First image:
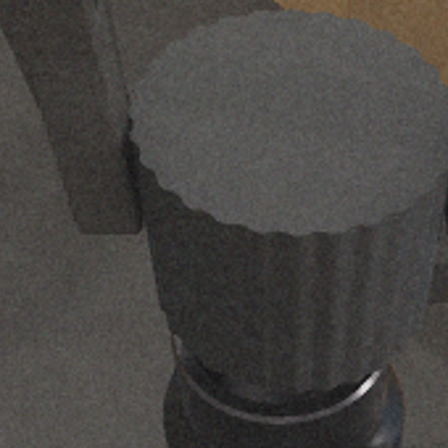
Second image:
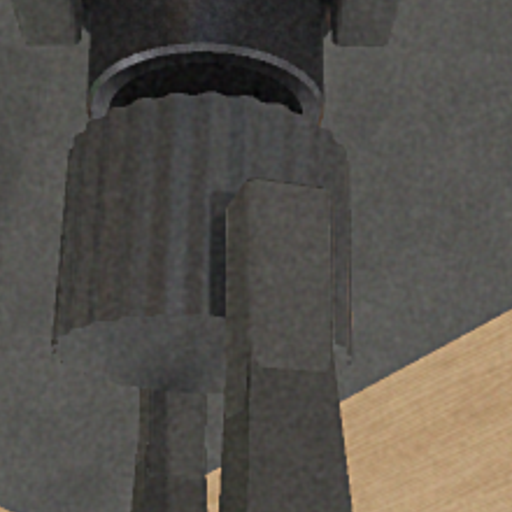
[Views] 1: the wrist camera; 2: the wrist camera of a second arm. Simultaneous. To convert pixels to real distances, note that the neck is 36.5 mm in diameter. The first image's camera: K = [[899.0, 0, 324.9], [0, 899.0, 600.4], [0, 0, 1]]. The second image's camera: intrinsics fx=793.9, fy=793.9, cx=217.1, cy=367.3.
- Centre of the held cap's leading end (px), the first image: (293, 284)
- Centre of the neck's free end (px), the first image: (280, 327)
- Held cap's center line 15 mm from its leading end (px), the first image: (294, 205)
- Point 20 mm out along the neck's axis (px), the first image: (276, 235)
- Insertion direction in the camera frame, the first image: [-0.01, 0.39, 0.92]
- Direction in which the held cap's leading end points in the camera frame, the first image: [-0.04, 0.42, 0.91]
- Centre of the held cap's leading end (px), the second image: (209, 173)
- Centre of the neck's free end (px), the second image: (205, 119)
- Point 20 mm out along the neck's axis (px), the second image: (204, 241)
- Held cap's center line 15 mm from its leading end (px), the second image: (205, 268)
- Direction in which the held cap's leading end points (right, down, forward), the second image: [0.03, -0.97, 0.25]
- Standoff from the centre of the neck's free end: 10.1 mm
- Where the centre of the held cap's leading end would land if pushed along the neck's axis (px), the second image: (209, 112)
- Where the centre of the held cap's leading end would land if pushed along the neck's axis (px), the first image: (294, 328)

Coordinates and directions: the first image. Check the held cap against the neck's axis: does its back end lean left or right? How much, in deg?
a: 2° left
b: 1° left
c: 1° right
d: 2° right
d

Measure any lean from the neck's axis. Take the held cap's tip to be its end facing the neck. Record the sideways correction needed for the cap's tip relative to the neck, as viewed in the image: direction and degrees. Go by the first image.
Right, 2°

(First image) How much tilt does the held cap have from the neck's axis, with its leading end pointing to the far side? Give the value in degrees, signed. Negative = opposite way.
-2

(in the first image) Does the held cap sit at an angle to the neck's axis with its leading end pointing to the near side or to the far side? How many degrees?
2° to the near side

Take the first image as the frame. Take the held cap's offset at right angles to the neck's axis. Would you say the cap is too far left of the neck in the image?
No

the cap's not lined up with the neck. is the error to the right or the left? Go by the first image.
to the right
